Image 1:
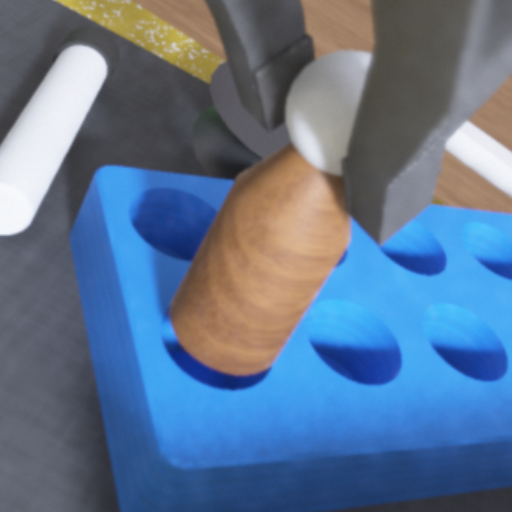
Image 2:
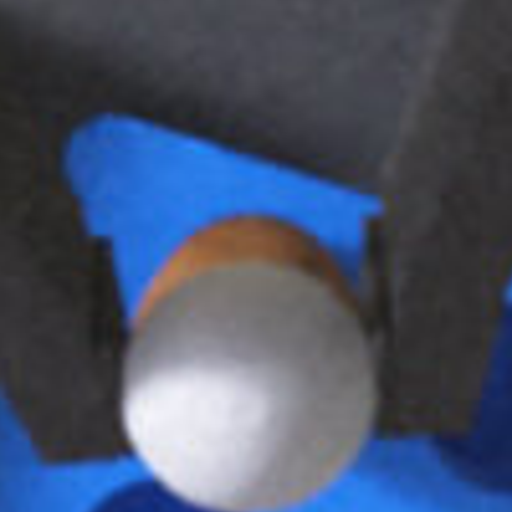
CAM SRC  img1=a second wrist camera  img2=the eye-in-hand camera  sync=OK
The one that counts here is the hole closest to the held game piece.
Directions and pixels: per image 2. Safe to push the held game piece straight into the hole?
Yes. It's lined up and straight, so slide it straight in.
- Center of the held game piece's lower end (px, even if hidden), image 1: (225, 326)
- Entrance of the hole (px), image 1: (218, 340)
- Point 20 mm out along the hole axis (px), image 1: (256, 273)
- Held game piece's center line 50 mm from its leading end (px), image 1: (331, 143)
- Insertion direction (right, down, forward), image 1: [-0.45, 0.78, 0.44]
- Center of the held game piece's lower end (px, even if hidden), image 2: (252, 317)
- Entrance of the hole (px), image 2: (252, 313)
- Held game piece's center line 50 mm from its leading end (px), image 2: (249, 376)
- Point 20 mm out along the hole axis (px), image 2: (251, 332)
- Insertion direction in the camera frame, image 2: [-0.02, -0.11, 0.99]
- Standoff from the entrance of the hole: 4.1 mm
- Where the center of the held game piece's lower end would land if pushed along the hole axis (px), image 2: (252, 313)
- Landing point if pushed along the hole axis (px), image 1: (218, 339)
